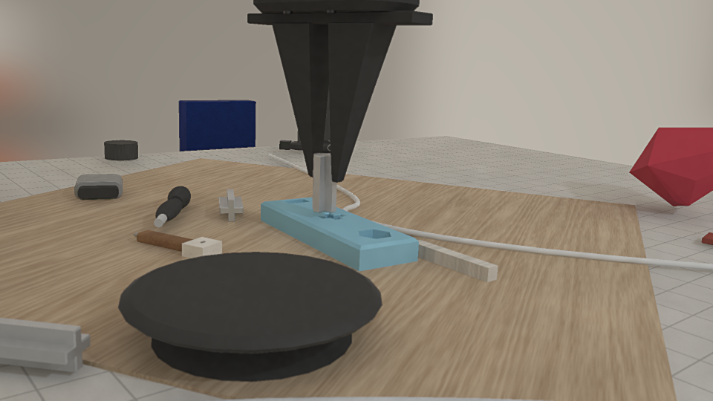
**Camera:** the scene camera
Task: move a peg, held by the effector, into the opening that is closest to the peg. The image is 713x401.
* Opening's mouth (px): (332, 216)
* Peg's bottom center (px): (323, 210)
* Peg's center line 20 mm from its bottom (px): (325, 177)
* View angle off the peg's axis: 77°
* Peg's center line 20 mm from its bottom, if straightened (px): (325, 177)
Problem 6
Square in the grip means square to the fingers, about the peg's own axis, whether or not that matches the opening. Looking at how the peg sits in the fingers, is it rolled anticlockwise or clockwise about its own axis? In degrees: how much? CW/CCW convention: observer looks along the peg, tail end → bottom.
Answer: 6° anticlockwise
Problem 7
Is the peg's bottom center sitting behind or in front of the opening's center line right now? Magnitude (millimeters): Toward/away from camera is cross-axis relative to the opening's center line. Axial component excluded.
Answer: Unclear from this view: probably between 9.0 mm in front and 2.0 mm behind. A closer look or another angle would help.
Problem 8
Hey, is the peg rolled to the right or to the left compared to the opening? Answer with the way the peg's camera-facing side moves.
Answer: Right
